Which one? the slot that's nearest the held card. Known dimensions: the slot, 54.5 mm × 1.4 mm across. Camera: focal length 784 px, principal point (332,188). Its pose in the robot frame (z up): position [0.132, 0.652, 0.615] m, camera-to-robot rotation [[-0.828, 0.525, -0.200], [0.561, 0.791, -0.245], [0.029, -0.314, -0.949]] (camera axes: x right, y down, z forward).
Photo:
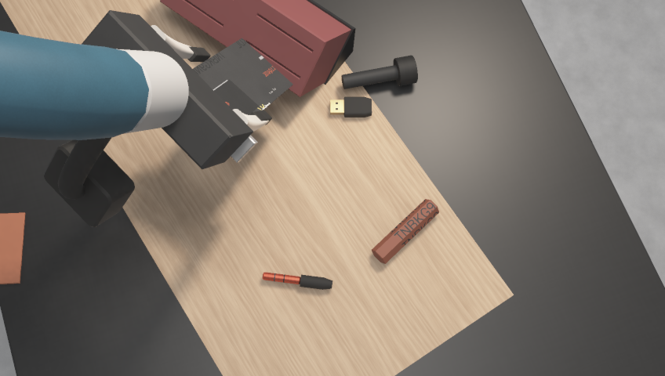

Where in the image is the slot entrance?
(272,59)
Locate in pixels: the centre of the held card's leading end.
(267,61)
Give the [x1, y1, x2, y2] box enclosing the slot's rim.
[246, 41, 298, 77]
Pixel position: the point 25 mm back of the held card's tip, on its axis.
(254,70)
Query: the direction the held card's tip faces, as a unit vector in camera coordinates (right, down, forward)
[0.33, -0.43, 0.84]
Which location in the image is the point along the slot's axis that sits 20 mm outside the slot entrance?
(260,65)
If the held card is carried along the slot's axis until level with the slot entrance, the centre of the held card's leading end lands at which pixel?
(277,56)
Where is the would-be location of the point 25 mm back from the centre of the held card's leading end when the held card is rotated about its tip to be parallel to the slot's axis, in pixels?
(251,68)
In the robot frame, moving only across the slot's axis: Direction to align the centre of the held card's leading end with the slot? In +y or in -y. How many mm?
2 mm -y
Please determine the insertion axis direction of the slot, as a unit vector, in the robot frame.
[-0.70, -0.25, -0.66]
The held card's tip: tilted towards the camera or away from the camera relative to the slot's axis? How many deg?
4° away
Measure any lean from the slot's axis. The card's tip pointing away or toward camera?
away
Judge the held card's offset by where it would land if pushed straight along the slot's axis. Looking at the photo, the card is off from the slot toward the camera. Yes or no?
Yes
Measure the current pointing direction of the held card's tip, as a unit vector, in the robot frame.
[-0.66, -0.36, -0.66]
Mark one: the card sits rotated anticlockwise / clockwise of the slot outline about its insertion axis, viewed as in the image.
clockwise
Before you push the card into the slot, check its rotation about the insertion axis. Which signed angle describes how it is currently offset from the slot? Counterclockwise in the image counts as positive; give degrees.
-13°
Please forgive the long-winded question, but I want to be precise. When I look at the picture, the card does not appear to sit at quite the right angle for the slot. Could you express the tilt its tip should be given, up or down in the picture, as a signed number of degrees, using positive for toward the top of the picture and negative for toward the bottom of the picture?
-5°
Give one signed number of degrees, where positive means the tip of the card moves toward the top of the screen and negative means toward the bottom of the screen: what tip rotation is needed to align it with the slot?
-5
